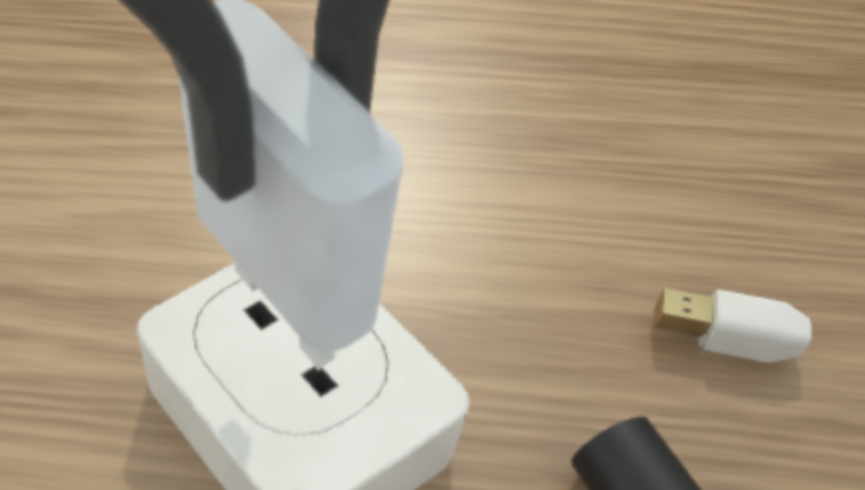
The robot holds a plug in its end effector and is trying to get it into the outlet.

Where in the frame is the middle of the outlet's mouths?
(289,346)

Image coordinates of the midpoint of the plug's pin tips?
(283,315)

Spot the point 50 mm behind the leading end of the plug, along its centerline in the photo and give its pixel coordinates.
(283,141)

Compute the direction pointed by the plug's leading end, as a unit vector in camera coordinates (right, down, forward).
[0.03, 0.47, 0.88]

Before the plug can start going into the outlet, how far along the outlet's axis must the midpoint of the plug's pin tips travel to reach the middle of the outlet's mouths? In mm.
20.8 mm

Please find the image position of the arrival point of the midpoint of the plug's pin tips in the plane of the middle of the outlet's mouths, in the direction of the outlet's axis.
(283,372)

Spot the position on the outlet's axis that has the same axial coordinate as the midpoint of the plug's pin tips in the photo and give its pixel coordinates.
(290,288)

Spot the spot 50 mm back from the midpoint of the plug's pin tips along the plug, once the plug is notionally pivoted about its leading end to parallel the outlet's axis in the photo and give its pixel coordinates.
(284,119)

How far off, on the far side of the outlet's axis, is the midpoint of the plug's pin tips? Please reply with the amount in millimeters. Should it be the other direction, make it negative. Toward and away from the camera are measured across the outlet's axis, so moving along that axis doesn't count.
-6.8

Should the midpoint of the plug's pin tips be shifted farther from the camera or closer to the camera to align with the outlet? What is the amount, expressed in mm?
Farther, 6.8 mm

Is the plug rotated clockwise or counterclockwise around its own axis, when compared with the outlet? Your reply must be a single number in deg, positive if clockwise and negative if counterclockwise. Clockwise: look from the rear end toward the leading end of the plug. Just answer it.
1

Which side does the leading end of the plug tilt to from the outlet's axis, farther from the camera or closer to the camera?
Farther

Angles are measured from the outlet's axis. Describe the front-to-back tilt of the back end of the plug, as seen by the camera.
Leaning toward the camera

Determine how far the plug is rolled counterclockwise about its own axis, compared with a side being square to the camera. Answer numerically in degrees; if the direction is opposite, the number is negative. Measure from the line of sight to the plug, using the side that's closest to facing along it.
36

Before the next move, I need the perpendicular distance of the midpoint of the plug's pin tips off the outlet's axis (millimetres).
6.9 mm
